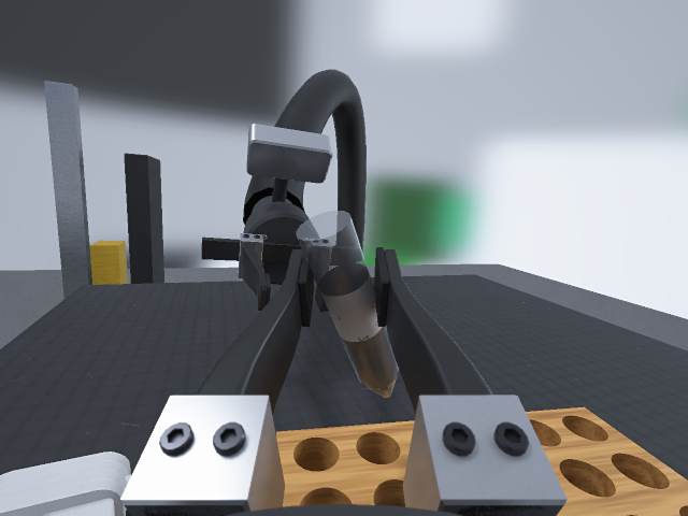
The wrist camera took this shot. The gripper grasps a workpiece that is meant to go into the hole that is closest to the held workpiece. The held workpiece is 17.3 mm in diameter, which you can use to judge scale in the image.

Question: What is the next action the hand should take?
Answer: Swing the workpiece's back end 16° right and 25° to the far side, pivoting on its tip. Shift the workpiece 1.4 mm left and 4.4 mm to the far side. Then guide it straight in.
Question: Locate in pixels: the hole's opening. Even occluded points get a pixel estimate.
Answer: (378, 447)
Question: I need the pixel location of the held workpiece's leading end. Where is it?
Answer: (386, 393)
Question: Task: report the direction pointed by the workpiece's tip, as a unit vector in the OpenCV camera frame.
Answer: [0.29, 0.80, 0.52]
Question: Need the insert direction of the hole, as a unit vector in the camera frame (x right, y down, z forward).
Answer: [-0.06, 0.98, 0.19]
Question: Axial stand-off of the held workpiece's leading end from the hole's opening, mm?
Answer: 30.0 mm
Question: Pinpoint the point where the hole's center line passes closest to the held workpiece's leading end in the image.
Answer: (383, 387)
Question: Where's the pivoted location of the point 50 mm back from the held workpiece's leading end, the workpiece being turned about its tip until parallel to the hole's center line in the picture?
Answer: (397, 278)
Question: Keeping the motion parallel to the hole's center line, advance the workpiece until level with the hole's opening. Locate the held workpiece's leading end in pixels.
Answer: (380, 455)
